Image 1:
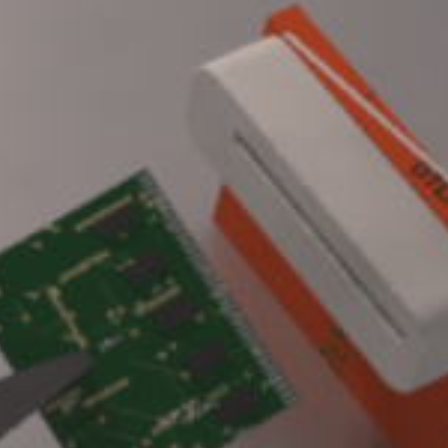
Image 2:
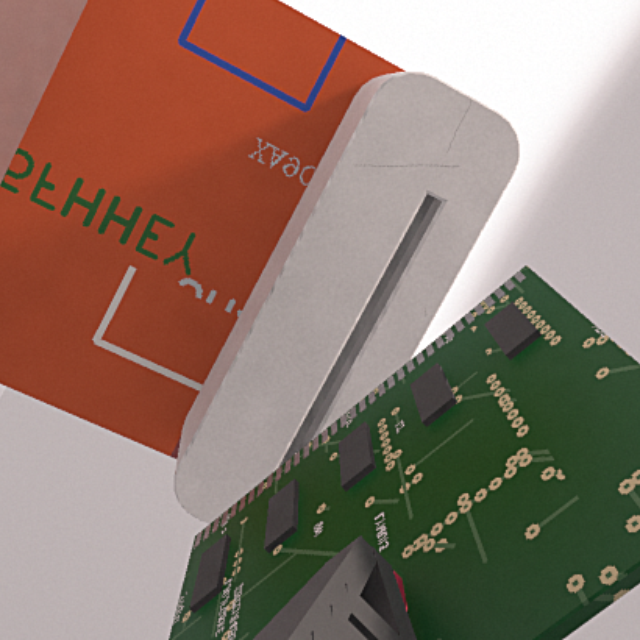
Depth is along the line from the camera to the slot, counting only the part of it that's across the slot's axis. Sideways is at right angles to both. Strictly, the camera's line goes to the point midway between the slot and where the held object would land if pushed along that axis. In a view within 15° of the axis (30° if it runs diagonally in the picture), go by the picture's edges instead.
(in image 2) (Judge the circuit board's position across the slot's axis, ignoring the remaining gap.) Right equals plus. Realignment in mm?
2.0 mm
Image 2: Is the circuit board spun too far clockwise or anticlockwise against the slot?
clockwise
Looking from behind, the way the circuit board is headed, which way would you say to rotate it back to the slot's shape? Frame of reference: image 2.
Counterclockwise.
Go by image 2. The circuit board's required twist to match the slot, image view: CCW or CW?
CCW
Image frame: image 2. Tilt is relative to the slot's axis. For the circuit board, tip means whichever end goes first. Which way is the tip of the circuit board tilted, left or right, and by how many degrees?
Right, 6 degrees
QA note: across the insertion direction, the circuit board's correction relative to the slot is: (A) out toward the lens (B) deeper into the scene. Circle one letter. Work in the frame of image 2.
B
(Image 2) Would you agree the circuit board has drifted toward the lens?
Yes
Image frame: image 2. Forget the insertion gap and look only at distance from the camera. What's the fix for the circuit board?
Move it away from the camera.
